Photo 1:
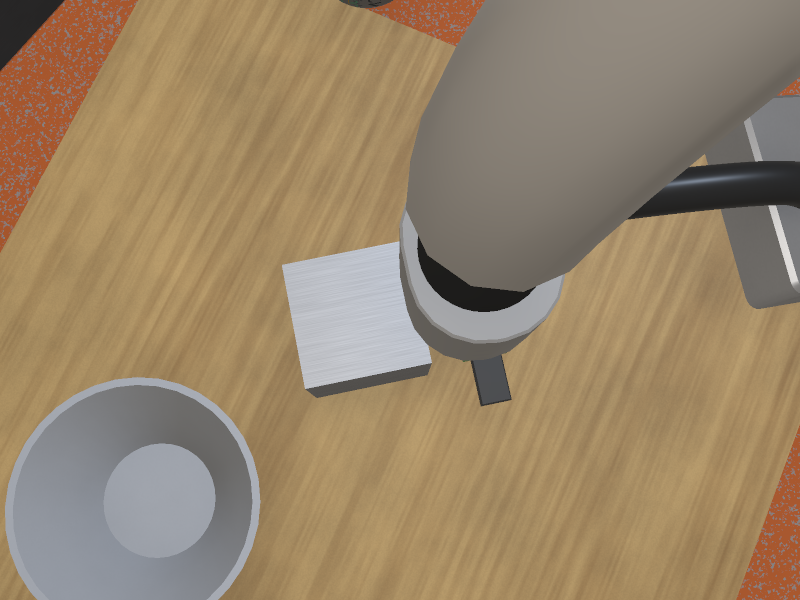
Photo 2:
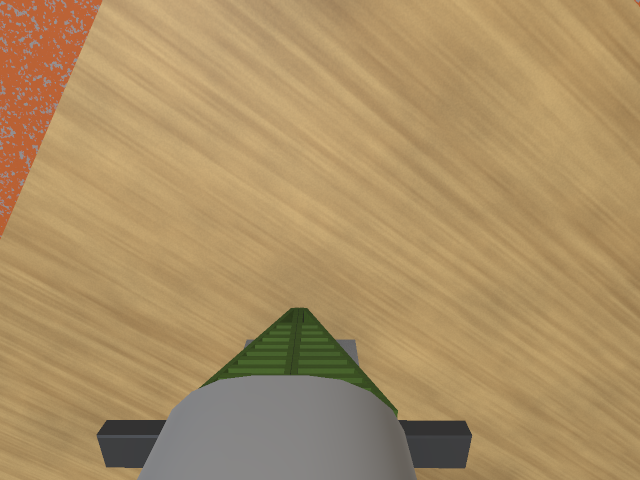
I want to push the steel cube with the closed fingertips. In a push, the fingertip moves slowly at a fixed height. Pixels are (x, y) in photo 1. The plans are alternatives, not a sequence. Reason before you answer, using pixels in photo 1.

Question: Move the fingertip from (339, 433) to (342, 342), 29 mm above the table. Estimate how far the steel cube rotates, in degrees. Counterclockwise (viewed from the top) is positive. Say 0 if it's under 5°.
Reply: Center of mass: (358, 323)
Looking along the push, its line passes 7 mm left of the center of mass.
Pushing on the left turns it clockwise.
Answer: -15

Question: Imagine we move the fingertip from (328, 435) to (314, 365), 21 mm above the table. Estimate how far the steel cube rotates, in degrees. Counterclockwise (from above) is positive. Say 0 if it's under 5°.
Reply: Center of mass: (358, 323)
Looking along the push, its line passes 25 mm left of the center of mass.
Pushing on the left turns it clockwise.
Answer: -32

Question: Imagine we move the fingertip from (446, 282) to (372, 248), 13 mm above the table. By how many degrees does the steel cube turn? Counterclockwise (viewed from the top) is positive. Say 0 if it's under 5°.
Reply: Center of mass: (358, 323)
Looking along the push, its line passes 39 mm right of the center of mass.
Pushing on the right turns it counterclockwise.
Answer: 28

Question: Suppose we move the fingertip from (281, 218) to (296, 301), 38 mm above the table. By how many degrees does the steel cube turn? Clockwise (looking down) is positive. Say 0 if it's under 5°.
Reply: Center of mass: (358, 323)
Looking along the push, its line passes 27 mm right of the center of mass.
Pushing on the right turns it counterclockwise.
Answer: -26

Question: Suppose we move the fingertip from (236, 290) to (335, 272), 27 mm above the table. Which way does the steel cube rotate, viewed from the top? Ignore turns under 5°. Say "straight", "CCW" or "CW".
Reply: Center of mass: (358, 323)
Looking along the push, its line passes 27 mm left of the center of mass.
Pushing on the left turns it clockwise.
Answer: CW
